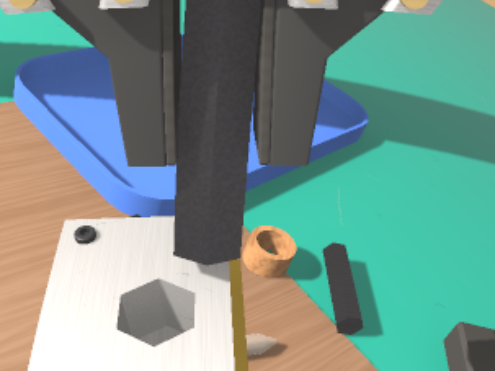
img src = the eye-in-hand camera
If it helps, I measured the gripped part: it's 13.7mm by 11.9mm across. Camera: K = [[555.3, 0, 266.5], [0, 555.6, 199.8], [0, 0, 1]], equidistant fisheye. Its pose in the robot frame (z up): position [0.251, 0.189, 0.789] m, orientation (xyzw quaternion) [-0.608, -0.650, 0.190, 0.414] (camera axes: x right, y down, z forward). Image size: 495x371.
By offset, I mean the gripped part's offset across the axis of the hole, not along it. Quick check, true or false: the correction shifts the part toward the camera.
True

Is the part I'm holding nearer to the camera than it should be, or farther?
It's farther than it should be.

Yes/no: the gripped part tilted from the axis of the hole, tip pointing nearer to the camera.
yes

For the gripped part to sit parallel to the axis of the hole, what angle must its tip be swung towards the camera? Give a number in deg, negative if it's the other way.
-19

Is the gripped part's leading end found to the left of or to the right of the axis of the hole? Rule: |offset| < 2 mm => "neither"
right

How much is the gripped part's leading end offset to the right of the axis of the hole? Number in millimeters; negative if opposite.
10.4

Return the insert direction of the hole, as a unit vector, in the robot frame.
[0.00, 0.29, -0.96]

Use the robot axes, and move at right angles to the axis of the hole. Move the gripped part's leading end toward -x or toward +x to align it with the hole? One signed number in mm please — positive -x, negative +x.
-11.0

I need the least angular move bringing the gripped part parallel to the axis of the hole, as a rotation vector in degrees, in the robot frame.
[5, 19, 6]

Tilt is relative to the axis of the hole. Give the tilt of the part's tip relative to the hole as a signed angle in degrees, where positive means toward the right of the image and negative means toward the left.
-8°

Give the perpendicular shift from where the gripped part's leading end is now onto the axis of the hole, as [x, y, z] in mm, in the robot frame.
[11.0, -8.8, -2.6]

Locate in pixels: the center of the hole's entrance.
(156, 310)

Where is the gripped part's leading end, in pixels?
(207, 249)

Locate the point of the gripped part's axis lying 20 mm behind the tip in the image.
(213, 142)

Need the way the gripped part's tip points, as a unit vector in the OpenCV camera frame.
[-0.09, 0.94, 0.32]

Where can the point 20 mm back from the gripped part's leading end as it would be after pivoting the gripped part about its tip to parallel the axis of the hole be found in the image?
(201, 159)

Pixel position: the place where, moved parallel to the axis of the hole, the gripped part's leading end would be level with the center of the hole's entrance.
(208, 264)

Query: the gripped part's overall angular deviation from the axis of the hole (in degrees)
21
